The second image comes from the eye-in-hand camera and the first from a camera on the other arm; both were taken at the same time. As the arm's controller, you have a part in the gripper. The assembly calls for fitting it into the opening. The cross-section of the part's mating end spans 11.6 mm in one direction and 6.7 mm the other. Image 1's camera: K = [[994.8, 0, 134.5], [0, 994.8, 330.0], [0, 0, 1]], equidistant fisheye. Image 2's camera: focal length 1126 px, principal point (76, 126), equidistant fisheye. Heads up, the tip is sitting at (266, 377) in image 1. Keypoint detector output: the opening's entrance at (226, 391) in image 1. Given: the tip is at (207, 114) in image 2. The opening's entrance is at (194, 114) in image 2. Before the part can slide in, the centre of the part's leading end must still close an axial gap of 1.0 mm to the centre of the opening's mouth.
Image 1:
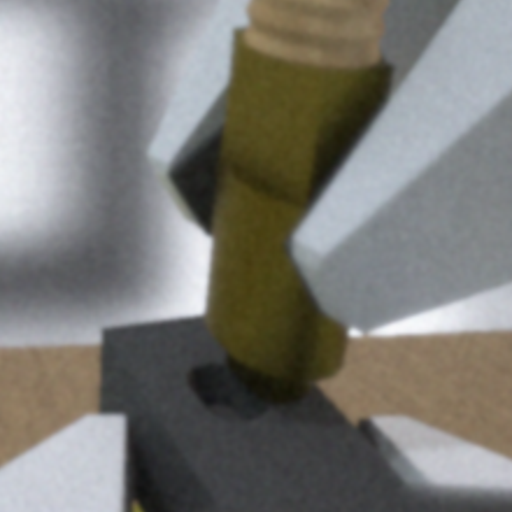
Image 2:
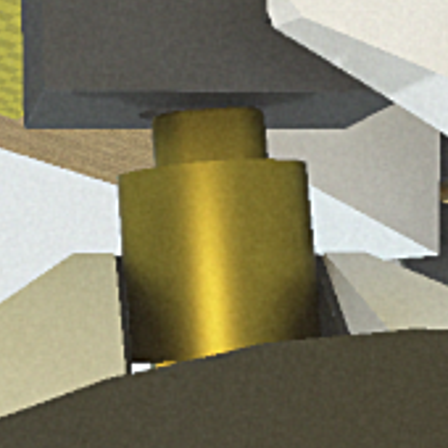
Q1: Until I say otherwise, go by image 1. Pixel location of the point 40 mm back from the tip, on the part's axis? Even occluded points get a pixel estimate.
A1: (314, 20)

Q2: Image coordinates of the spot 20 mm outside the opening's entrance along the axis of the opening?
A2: (243, 223)

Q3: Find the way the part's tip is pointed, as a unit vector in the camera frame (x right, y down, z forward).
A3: [-0.05, 0.85, 0.53]

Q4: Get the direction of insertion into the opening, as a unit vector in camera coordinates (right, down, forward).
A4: [-0.04, 0.87, 0.50]

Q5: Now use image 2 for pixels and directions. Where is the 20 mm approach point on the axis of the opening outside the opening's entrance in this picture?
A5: (202, 304)

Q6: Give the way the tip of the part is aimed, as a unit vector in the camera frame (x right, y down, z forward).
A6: [-0.06, -0.98, 0.18]

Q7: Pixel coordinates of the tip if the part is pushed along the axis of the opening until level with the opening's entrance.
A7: (206, 104)

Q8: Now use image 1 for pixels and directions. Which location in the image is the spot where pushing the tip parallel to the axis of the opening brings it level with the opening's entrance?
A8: (265, 385)

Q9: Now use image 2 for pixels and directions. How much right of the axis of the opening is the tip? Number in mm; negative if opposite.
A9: 1

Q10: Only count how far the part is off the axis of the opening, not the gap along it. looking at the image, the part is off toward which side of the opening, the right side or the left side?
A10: the right side

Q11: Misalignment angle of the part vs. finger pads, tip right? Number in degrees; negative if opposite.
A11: -4

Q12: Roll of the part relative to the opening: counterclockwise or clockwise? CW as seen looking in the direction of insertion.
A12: Counterclockwise

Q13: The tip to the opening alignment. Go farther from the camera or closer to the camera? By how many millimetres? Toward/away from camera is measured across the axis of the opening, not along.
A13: Farther, 5 mm

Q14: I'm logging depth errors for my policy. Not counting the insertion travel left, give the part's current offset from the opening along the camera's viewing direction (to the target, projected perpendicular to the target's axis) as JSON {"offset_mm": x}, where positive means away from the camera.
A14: {"offset_mm": -5}

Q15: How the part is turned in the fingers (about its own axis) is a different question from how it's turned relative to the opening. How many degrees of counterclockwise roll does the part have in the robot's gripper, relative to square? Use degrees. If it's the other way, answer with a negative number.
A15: -1

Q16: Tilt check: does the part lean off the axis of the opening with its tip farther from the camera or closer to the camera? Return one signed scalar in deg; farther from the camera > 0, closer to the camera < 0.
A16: -1

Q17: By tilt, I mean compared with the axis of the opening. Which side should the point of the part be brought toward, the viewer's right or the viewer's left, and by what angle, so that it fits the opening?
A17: The viewer's right, 2°
